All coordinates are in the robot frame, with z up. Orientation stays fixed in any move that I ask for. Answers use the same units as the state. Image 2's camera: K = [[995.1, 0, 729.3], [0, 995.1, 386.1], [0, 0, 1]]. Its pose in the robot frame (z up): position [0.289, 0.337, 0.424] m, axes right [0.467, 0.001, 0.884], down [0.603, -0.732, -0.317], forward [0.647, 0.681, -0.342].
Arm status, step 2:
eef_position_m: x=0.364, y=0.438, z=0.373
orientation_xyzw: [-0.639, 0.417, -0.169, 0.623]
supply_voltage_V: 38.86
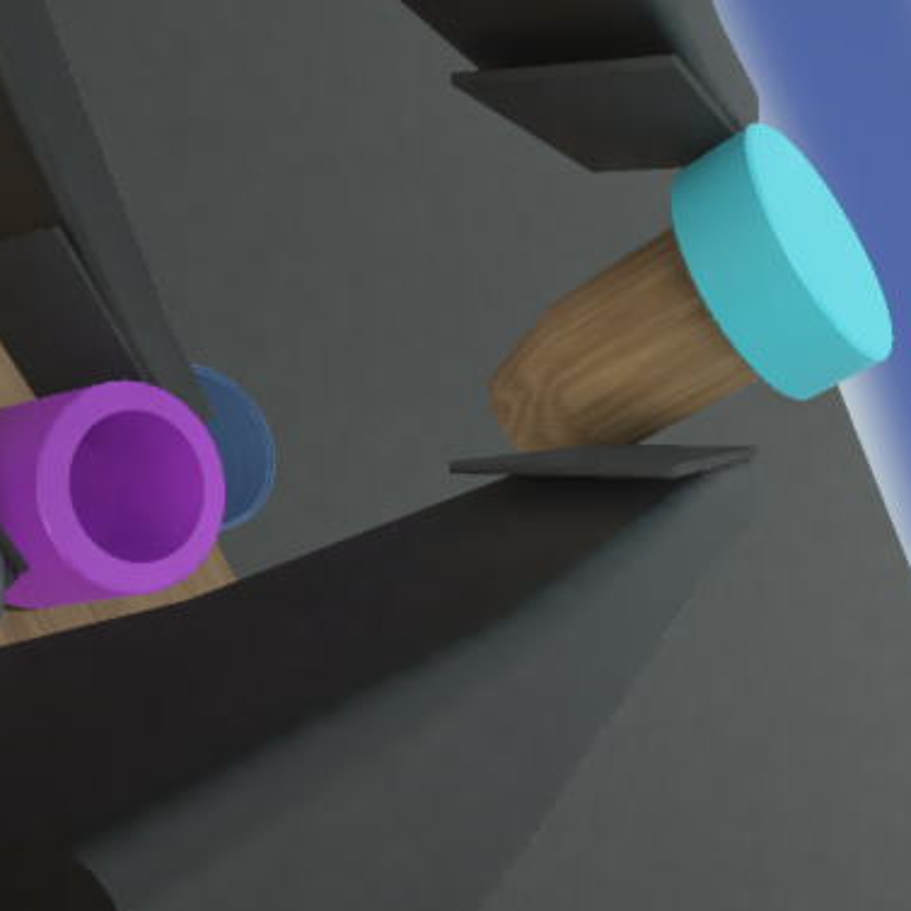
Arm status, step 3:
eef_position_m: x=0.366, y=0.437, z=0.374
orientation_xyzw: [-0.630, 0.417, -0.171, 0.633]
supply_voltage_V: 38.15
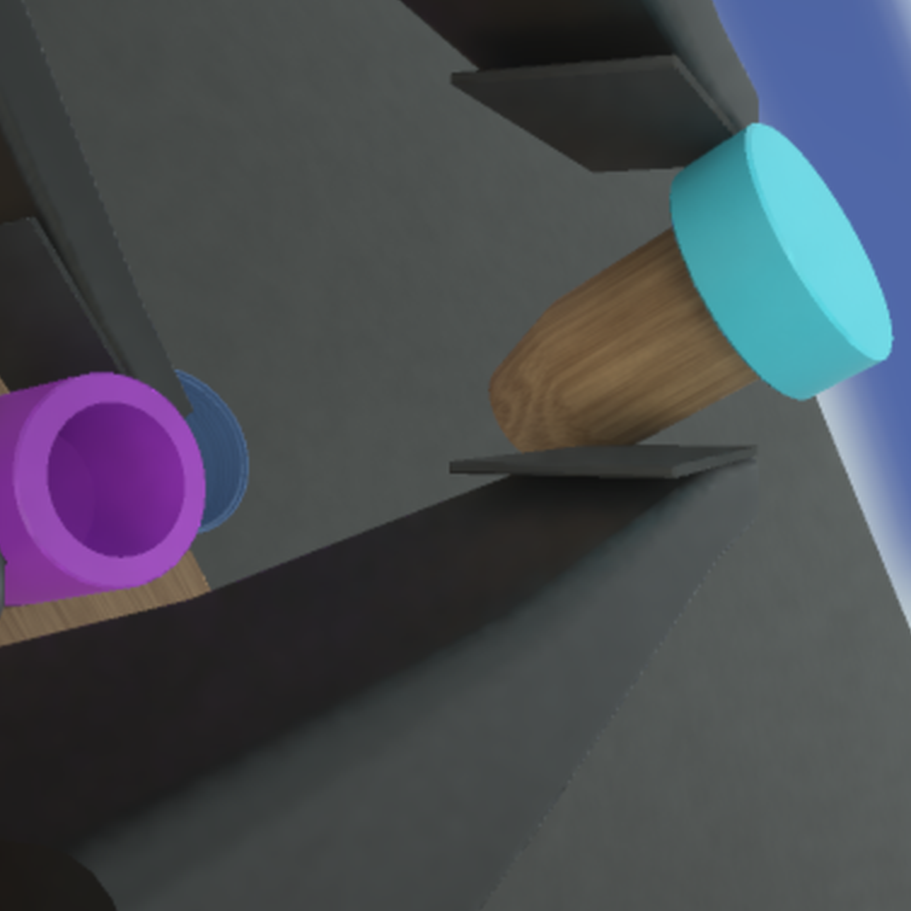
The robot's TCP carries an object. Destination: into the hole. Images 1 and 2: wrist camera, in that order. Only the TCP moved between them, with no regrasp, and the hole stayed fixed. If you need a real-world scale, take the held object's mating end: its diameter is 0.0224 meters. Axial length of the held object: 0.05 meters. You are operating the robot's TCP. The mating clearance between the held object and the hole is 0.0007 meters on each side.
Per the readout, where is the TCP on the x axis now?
0.366 m
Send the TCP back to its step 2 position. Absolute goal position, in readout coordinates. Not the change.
x=0.364, y=0.438, z=0.373
